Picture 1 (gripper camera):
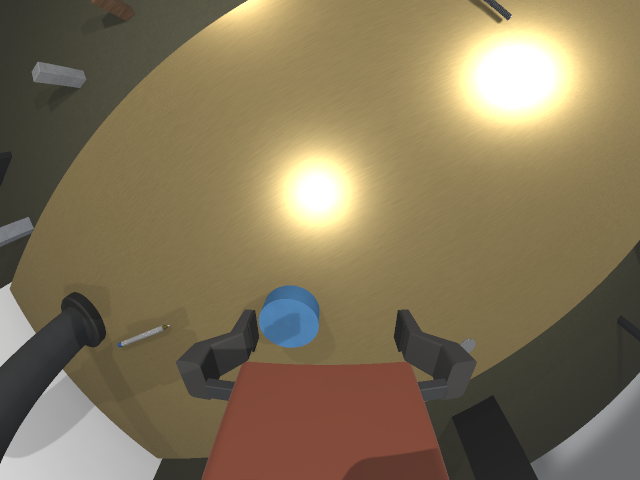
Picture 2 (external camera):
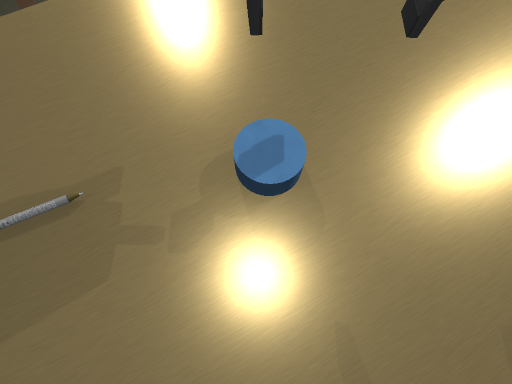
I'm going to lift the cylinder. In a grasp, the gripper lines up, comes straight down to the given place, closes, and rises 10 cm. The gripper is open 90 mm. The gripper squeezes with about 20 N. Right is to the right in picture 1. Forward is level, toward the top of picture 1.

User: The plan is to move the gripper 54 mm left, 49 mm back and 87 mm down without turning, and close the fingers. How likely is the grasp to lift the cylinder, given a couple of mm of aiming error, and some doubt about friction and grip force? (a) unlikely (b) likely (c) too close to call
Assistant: c

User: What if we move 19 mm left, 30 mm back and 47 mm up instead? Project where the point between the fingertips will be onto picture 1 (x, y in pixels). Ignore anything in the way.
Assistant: (292, 411)

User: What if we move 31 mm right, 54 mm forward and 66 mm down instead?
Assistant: (366, 218)

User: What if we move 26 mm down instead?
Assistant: (326, 304)

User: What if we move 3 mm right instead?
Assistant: (330, 325)
